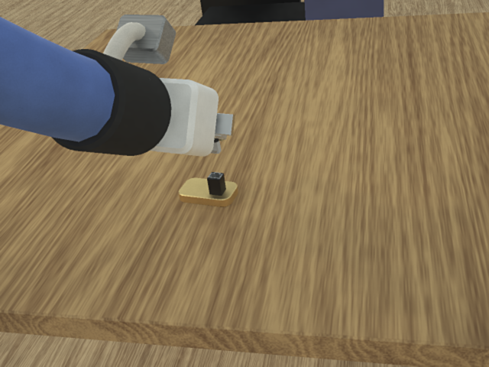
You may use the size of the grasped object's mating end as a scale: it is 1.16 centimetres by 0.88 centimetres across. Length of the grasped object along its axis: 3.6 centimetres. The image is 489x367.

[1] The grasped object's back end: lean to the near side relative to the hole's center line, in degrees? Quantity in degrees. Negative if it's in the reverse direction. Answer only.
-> -1
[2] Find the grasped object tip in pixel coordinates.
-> (215,152)
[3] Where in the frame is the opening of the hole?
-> (215,175)
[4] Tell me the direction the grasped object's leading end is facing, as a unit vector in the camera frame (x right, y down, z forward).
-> [0.15, 0.84, 0.51]
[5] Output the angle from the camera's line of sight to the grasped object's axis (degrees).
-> 63°
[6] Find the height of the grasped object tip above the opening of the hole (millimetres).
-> 28.4 mm
